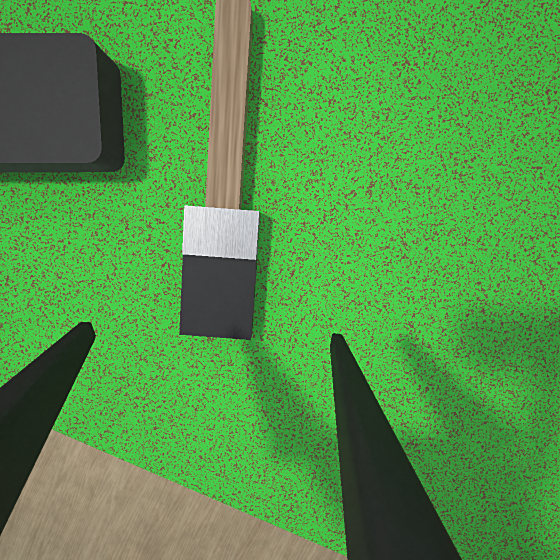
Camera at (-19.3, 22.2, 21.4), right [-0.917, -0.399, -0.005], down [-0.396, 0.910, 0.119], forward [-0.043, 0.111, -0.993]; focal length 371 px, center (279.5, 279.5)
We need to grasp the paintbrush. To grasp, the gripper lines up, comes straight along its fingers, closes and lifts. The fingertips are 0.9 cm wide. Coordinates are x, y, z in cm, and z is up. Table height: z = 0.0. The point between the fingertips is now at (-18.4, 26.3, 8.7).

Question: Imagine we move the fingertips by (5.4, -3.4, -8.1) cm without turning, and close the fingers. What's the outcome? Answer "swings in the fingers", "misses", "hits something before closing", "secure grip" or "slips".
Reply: hits something before closing
